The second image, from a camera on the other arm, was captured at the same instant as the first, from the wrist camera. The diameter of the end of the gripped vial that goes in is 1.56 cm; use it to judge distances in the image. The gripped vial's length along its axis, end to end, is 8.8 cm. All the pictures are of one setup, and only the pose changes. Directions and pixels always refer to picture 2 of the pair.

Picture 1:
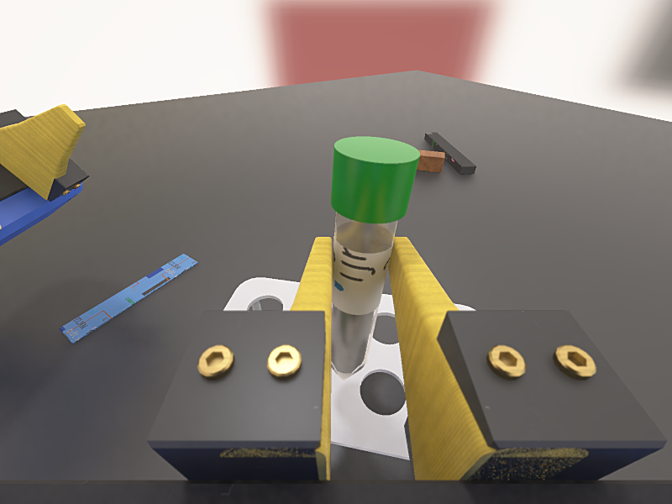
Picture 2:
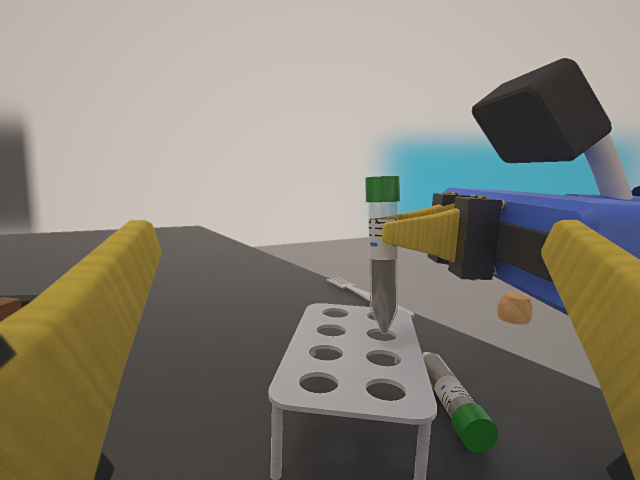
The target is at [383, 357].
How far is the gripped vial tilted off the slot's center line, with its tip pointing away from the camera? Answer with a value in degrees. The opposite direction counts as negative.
-3
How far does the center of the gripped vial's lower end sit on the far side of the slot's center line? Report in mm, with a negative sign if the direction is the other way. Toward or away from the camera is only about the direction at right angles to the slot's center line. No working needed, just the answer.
15

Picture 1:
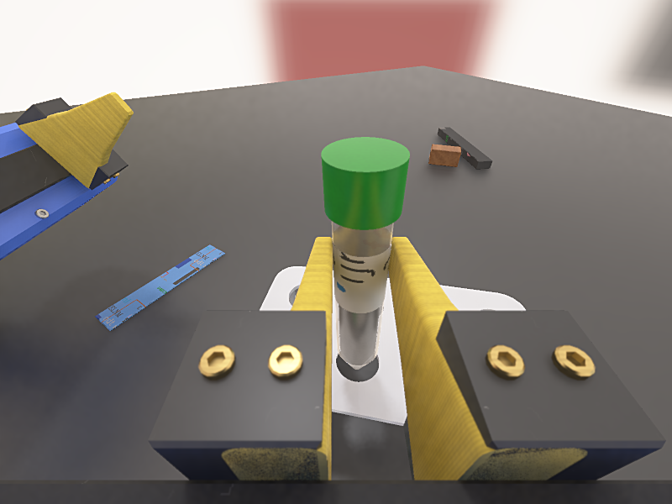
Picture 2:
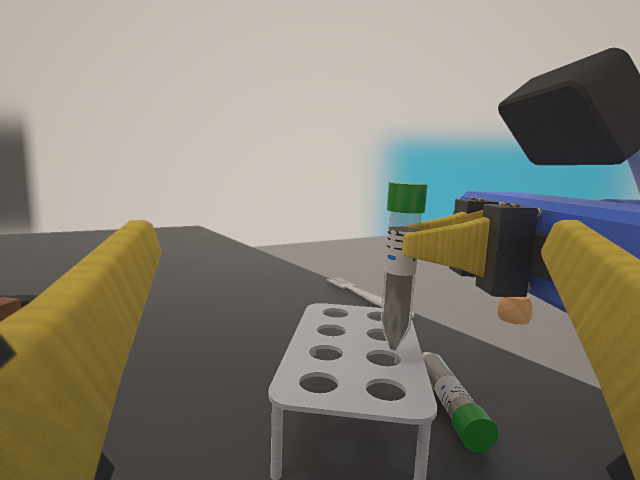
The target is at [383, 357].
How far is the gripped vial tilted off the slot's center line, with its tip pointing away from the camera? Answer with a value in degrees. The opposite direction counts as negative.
2
